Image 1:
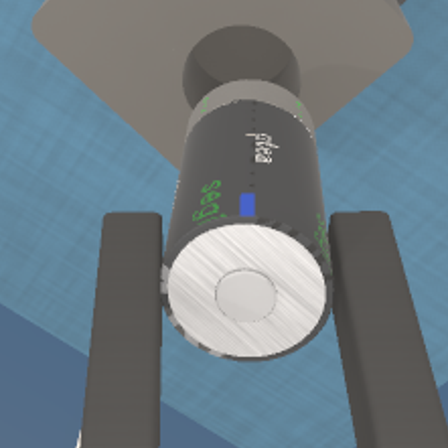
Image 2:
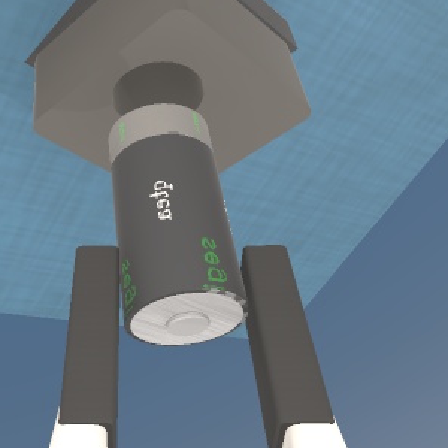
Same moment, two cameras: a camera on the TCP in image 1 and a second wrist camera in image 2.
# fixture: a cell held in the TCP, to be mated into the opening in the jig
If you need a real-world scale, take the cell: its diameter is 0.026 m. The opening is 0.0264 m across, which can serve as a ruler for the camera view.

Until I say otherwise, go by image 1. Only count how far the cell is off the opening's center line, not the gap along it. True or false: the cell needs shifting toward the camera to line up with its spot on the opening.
True
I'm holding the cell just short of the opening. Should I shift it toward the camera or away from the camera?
I should shift it toward the camera.
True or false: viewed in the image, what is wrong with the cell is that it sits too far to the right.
True
